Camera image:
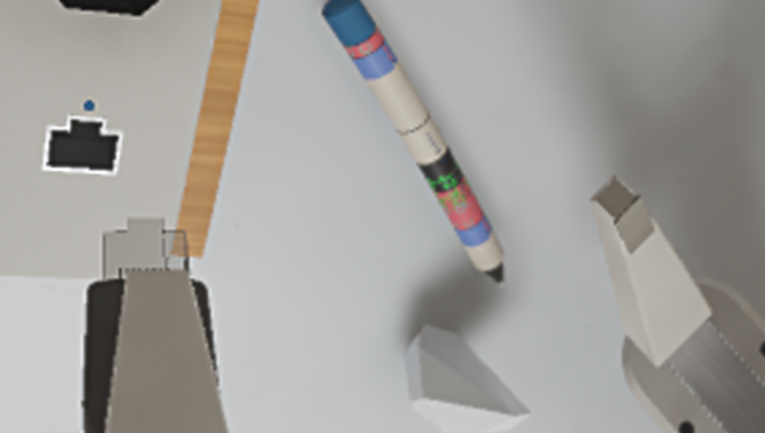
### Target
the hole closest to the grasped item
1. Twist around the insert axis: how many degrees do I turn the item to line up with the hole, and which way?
9.6°, clockwise
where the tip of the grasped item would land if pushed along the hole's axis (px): [110, 153]
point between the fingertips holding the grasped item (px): [155, 351]
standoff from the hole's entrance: 0.0357 m
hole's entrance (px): [82, 150]

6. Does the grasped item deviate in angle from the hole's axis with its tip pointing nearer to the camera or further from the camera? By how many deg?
nearer, 5.4°

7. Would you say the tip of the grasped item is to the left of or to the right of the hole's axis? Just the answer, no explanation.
right

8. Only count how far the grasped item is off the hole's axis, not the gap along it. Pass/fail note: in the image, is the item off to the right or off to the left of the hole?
Off to the right
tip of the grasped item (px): [144, 248]

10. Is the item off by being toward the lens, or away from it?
Away from the lens, 2.3 mm.

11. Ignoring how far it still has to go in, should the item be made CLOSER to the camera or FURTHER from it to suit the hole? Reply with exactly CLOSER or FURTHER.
CLOSER
